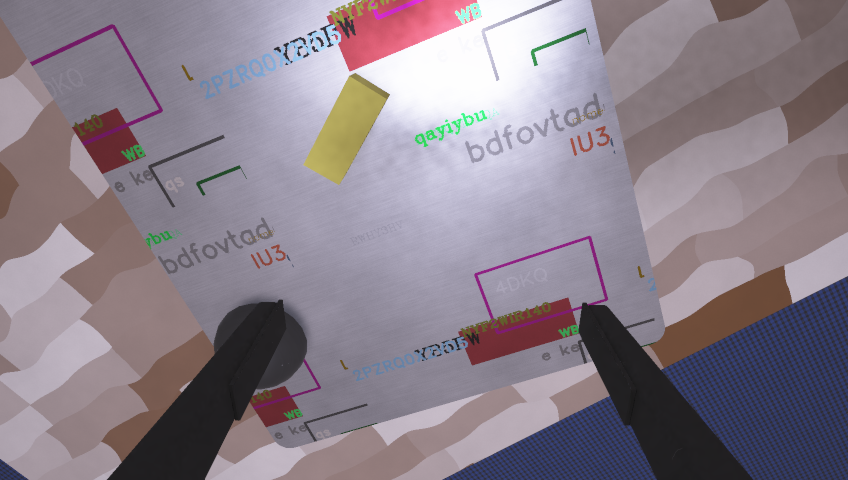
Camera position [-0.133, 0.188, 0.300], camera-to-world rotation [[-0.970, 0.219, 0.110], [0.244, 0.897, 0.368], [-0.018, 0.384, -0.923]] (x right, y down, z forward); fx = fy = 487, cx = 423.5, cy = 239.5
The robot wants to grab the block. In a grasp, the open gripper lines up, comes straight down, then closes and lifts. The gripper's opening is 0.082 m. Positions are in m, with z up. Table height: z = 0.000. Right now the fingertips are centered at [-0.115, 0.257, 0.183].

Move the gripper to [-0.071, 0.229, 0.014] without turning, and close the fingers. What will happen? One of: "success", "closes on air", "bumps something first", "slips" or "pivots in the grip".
success
